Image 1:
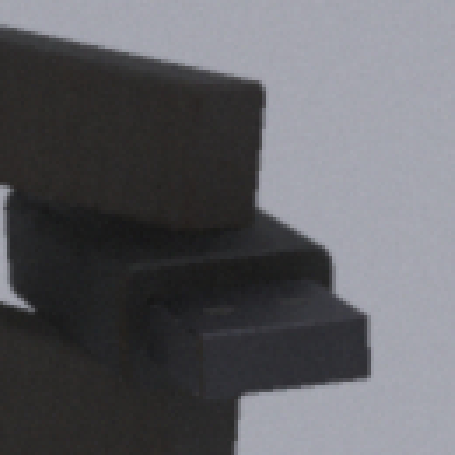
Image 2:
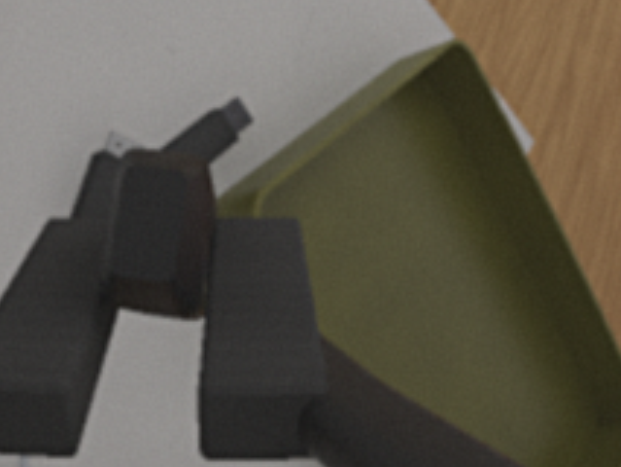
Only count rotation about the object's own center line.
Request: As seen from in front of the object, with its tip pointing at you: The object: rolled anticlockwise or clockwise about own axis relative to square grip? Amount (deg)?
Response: 8 deg anticlockwise

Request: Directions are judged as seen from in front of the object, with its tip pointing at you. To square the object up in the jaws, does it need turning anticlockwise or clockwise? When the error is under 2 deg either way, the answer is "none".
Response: clockwise
